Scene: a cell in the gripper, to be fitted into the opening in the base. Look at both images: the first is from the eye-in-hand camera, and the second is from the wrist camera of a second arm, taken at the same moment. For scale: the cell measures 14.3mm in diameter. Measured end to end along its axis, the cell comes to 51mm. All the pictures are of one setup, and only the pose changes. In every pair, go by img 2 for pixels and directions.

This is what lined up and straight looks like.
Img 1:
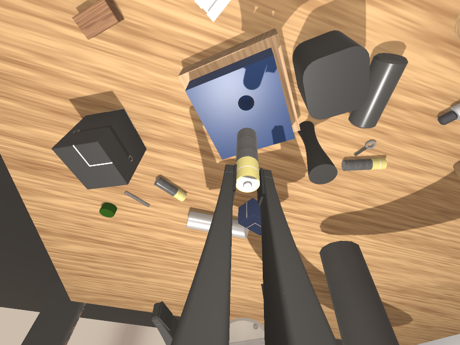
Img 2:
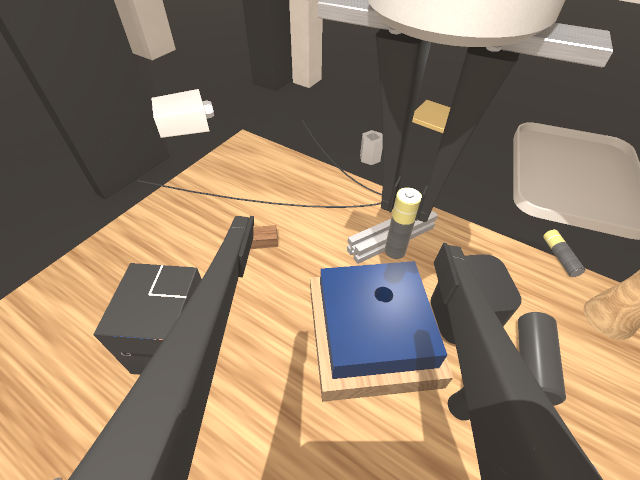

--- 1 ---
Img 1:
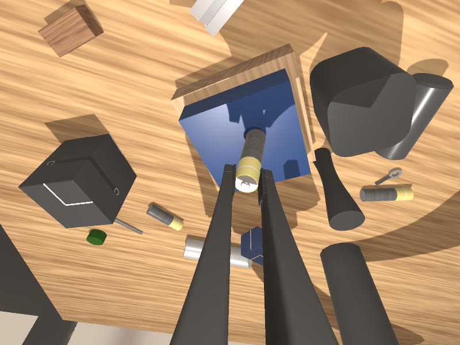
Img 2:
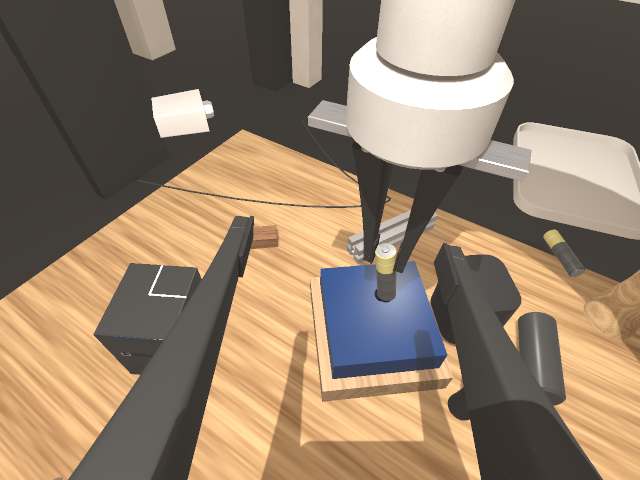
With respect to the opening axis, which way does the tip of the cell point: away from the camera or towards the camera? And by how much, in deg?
0°

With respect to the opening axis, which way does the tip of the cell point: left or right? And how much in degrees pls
Right, 9°

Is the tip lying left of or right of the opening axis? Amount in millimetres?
Right, 2 mm

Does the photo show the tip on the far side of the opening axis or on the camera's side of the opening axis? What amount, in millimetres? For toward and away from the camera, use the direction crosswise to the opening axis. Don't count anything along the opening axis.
0 mm

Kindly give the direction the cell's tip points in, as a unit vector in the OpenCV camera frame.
[0.14, 0.69, 0.71]

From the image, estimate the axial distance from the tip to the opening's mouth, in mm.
2 mm
